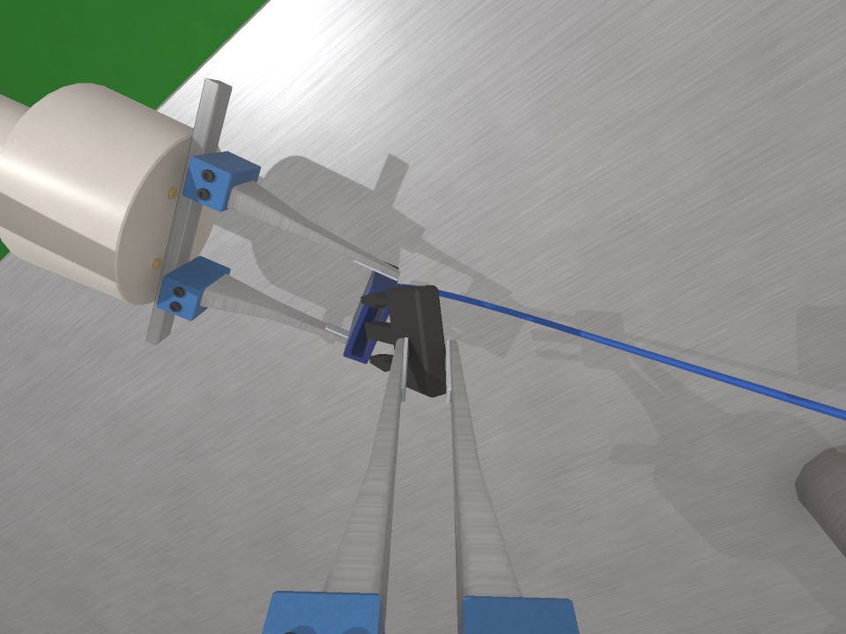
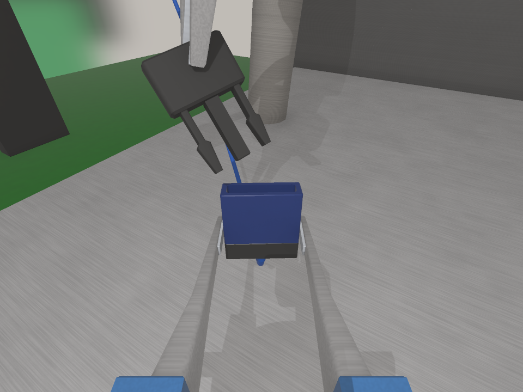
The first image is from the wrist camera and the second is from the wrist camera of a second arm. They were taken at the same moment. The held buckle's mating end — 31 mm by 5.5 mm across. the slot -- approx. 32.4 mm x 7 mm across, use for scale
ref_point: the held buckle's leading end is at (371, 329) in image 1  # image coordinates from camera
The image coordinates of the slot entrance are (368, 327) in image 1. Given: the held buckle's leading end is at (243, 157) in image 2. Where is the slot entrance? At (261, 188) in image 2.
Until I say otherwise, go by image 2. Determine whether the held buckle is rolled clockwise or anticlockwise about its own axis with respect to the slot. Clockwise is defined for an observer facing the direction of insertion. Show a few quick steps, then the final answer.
Across its tip, its midline runs from (215, 173) to (269, 142)
Matched to the slot, that would run from (216, 173) to (271, 141)
So it's rolled about 26° anticlockwise
So: anticlockwise
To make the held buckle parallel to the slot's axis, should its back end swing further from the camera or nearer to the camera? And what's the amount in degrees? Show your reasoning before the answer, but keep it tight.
If it were straight, the held buckle would be seen about 66° from end-on
It's seen about 88° from end-on
Its back end leans 88 - 66 = 22° further from the camera, so its tip points nearer to the camera
So: nearer, 22°
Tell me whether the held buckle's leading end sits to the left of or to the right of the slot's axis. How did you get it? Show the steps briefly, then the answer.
Tip at (243, 157), slot at (261, 188)
Gap along the axis ≈ 15.8 mm
Pushed straight in, it lands at (244, 189)
Its miss has a component of 16.7 px to the left
Scale that way ≈ 2.16 px/mm
Offset = 16.7 / 2.16 = 7.7 mm
So: left
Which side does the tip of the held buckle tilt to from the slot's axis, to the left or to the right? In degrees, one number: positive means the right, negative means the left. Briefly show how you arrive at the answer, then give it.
Tip at (243, 157)
30 mm back along its center line: (206, 93)
If it were straight, that would be at (240, 83)
The difference has a component of 36.8 px to the left
At about 2.55 px/mm, that's 36.8 / 2.55 = 14.4 mm
Its back end leans asin(14.4 / 30) = 29° that way, so its tip points to the right
So: +29
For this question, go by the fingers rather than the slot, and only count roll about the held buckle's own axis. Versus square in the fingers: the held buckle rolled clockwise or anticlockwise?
anticlockwise
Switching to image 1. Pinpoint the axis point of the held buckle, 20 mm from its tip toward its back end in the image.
(392, 333)
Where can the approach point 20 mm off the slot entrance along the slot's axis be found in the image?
(364, 349)
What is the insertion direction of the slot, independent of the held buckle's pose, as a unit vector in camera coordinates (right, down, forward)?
[-0.02, -0.43, 0.90]
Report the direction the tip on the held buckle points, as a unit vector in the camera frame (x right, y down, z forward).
[-0.50, -0.06, 0.87]
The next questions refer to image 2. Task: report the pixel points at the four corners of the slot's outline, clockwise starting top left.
(227, 185), (295, 184), (297, 191), (225, 192)
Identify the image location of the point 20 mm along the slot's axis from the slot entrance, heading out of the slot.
(261, 148)
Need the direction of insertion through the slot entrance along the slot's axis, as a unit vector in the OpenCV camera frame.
[0.00, 0.85, 0.53]
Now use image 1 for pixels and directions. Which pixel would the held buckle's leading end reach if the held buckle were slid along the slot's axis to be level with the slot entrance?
(374, 312)
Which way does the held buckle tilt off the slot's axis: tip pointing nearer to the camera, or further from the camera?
further
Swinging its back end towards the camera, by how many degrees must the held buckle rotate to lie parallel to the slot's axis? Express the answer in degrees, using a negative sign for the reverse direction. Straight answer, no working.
-27
